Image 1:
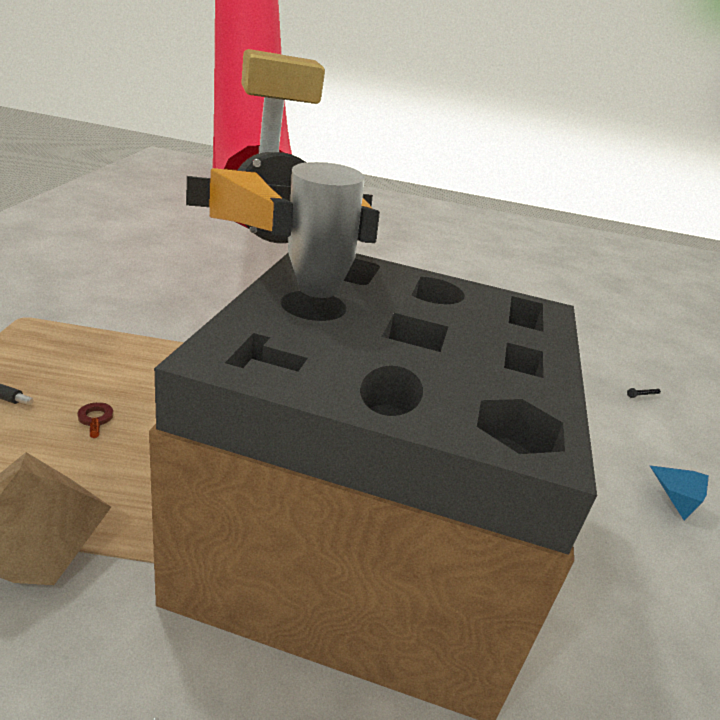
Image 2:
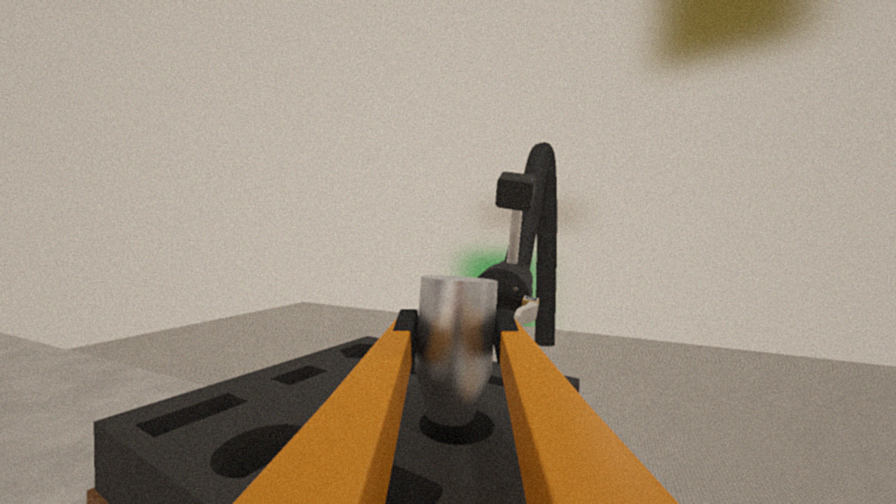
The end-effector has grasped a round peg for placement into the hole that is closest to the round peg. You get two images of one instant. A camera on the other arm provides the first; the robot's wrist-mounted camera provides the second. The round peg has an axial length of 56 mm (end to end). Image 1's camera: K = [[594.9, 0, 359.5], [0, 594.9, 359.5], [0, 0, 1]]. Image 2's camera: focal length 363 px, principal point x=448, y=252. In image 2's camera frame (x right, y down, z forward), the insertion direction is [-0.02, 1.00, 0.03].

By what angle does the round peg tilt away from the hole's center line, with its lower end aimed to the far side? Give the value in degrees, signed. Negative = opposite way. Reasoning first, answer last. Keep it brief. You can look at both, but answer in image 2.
If it were straight, the round peg would be seen about 64° from end-on
It's seen about 66° from end-on
Its rear end leans 66 - 64 = 2° to the far side, so its lower end points to the near side
Final answer: -2

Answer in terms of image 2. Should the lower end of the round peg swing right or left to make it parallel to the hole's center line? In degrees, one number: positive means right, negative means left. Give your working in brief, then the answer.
Lower end at x=449, y=414
50 mm back along its center line: x=458, y=293
If it were straight, that would be at x=452, y=293
The difference has a component of 6.0 px right
At about 2.45 px/mm, that's 6.0 / 2.45 = 2.4 mm
Its rear end leans asin(2.4 / 50) = 3° that way, so its lower end points left
Final answer: 3

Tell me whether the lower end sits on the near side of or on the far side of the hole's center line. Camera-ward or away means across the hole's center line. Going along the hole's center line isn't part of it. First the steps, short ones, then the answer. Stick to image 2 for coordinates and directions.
Image 2: lower end at x=449, y=414, hole at x=456, y=423
Image 1: lower end at x=318, y=288, hole at x=313, y=305
Let g be the gap along the axis, d the offset away from image 2's camera, and s the offset to the right in image 2
s ≈ -2.8 mm
In image 2 it looks 3.2 mm out along the axis: 0.89 g + 0.46 d = 3.2
In image 1 it looks 8.3 mm out along the axis: 0.9 g - 0.43 d - 0.1 s = 8.3
Solving: g = 6.4 mm, d = -5.3 mm
Final answer: Near side

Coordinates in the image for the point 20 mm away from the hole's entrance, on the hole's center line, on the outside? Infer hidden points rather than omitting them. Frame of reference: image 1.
x=318, y=266

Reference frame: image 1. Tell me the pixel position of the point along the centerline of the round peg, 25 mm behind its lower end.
x=322, y=240

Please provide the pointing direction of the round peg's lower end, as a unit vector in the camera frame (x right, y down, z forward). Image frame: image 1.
[-0.11, 0.82, 0.56]

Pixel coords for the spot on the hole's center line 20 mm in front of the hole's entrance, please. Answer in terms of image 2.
x=457, y=377

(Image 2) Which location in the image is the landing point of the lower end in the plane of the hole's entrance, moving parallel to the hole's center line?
x=449, y=430

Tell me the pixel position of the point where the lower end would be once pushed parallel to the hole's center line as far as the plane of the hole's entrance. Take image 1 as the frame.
x=317, y=300
